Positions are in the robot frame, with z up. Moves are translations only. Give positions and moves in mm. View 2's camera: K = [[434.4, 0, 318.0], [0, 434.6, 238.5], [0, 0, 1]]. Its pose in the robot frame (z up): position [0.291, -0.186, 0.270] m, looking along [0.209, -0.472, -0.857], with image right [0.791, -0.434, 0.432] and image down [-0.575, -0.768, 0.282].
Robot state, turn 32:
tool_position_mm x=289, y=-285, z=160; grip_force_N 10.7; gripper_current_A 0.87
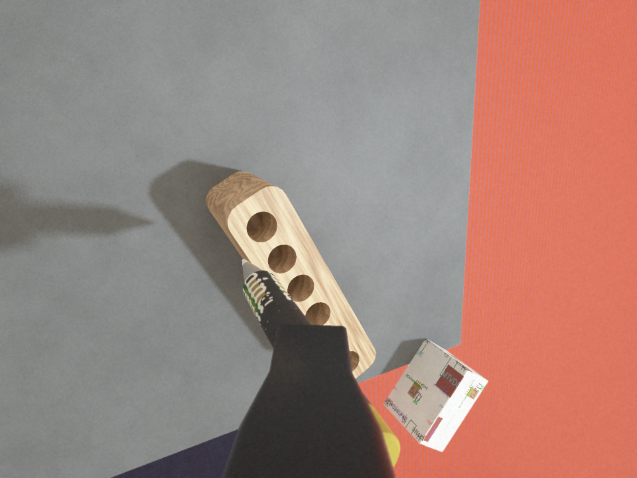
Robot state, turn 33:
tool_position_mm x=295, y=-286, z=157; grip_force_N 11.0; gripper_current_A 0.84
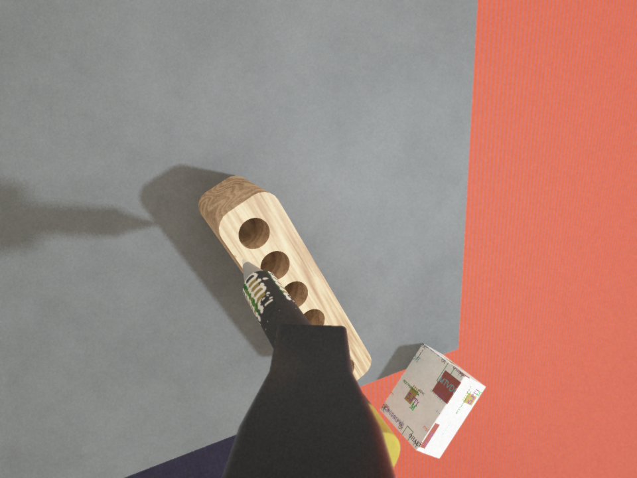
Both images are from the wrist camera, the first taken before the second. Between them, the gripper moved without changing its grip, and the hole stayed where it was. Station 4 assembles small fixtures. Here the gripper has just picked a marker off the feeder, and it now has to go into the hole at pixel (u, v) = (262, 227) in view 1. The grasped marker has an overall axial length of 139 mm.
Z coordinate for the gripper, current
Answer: 157 mm
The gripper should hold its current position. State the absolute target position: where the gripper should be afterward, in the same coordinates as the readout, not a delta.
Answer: x=295, y=-286, z=157
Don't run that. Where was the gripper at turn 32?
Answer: x=289, y=-285, z=160
